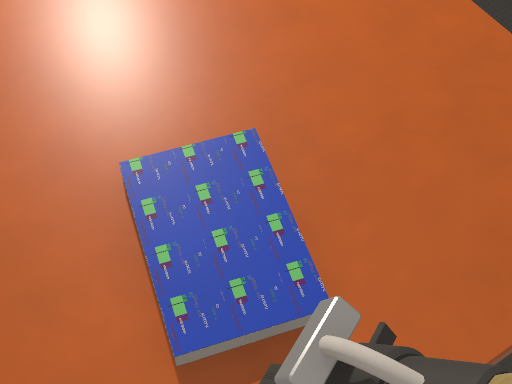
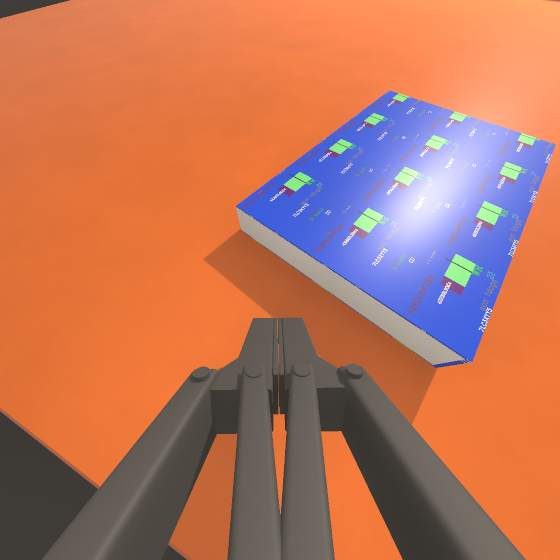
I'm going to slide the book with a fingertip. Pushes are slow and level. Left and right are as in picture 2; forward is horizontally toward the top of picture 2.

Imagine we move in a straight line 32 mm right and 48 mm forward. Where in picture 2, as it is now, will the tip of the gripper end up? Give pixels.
(332, 251)

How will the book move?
It slides along with almost no turn.

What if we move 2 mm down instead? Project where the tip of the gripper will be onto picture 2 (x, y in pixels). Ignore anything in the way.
(277, 333)
